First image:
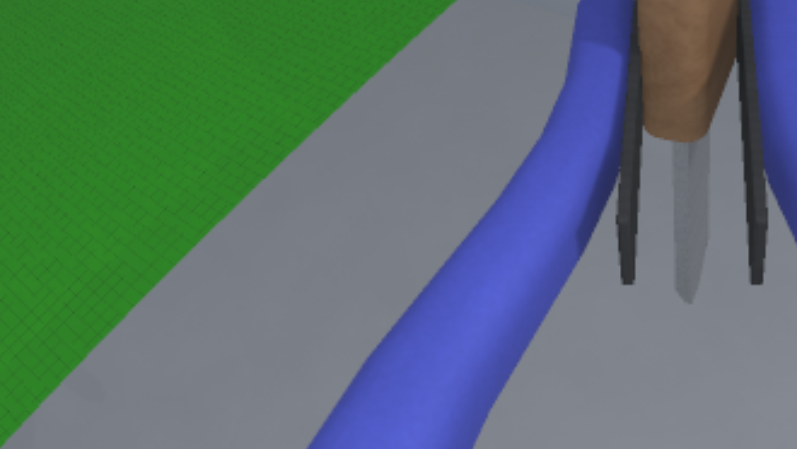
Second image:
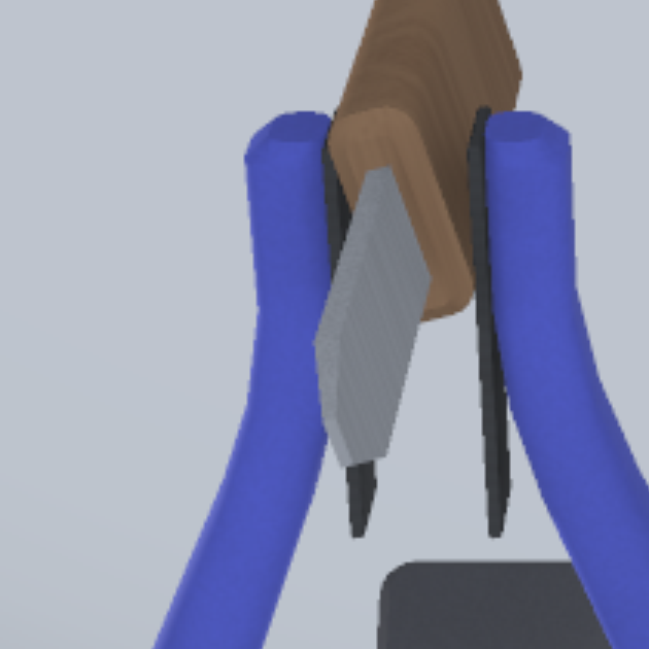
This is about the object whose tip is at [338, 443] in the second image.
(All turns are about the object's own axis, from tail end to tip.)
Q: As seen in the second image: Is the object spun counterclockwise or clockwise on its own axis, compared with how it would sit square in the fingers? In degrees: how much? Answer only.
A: 15° counterclockwise
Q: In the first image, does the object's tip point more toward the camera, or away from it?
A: Away
